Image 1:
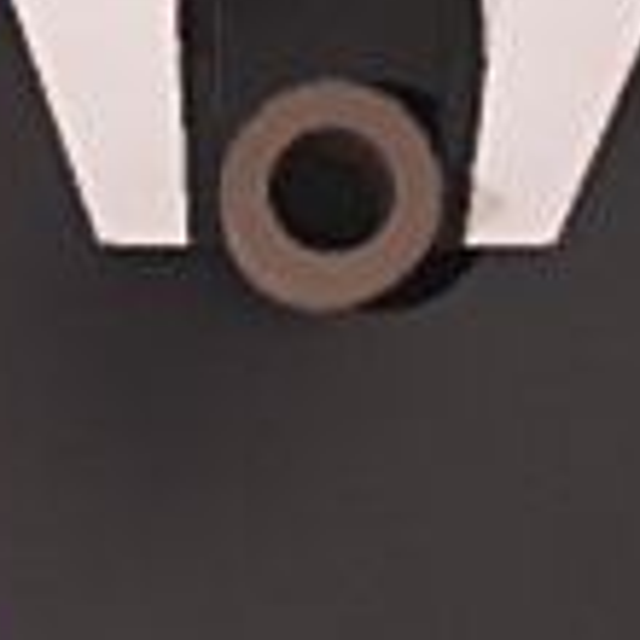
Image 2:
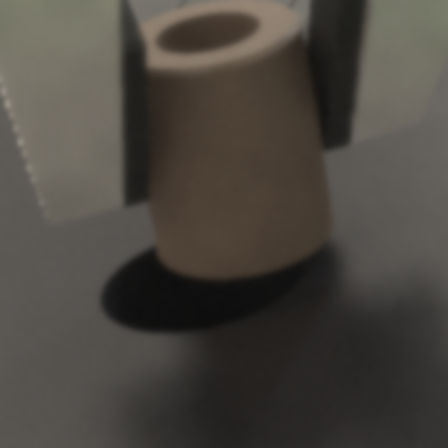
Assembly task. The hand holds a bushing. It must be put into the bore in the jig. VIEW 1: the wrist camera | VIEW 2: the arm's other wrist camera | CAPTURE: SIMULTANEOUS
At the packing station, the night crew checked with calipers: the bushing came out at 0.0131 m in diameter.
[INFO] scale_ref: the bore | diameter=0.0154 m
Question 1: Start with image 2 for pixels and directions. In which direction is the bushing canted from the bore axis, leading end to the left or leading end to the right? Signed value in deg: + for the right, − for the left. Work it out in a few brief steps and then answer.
Leading end at [245, 233]
10 mm back along its center line: [221, 109]
If it were straight, that would be at [216, 110]
The difference has a component of 5.3 px to the right
At about 14.17 px/mm, that's 5.3 / 14.17 = 0.4 mm
Its back end leans asin(0.4 / 10) = 2° that way, so its leading end points to the left
=> -2

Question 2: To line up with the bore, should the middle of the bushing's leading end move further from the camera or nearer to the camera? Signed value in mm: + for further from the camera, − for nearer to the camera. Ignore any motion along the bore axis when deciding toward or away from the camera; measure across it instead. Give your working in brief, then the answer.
Leading end at [245, 233], bore at [203, 277]
Gap along the axis ≈ 1.8 mm
Pushed straight in, it lands at [250, 254]
Its miss has a component of 11.2 px further from the camera
Scale that way ≈ 6.32 px/mm
Offset = 11.2 / 6.32 = 1.8 mm
=> -1.8

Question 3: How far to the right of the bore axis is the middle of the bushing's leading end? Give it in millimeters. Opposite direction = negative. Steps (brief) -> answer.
Leading end at [245, 233], bore at [203, 277]
Gap along the axis ≈ 1.8 mm
Pushed straight in, it lands at [250, 254]
Its miss has a component of 51.3 px to the right
Scale that way ≈ 13.76 px/mm
Offset = 51.3 / 13.76 = 3.7 mm
=> 3.7
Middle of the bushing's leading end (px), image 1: [321, 210]
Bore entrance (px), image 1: [380, 196]
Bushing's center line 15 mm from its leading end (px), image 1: [331, 191]
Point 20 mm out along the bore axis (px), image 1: [415, 171]
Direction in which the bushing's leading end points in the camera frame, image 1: [-0.02, 0.06, 1.00]
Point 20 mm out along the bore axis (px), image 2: [140, 24]
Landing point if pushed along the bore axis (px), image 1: [319, 211]

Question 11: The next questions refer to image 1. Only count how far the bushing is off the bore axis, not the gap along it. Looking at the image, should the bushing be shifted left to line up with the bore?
No

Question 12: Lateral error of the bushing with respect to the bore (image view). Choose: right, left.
Left
